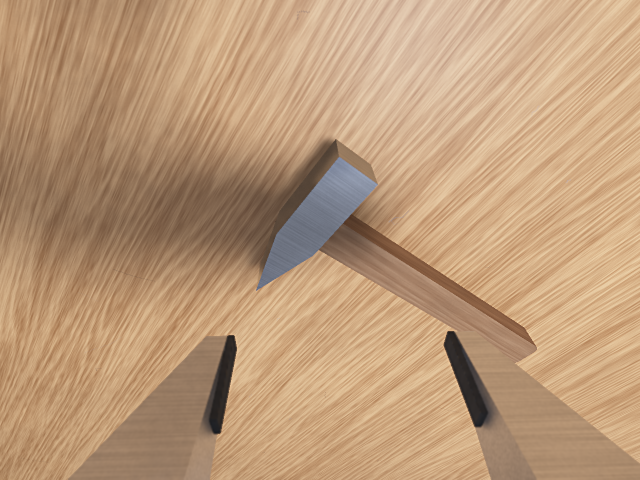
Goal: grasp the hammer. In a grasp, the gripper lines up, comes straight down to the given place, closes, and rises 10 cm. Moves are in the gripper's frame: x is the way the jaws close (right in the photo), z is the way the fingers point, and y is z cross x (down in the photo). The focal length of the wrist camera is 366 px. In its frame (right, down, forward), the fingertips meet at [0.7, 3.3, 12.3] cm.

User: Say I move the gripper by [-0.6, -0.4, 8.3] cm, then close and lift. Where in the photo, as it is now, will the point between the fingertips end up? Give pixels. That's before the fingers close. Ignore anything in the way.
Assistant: [317, 206]

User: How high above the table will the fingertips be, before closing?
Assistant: 1.1 cm

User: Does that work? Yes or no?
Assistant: Yes
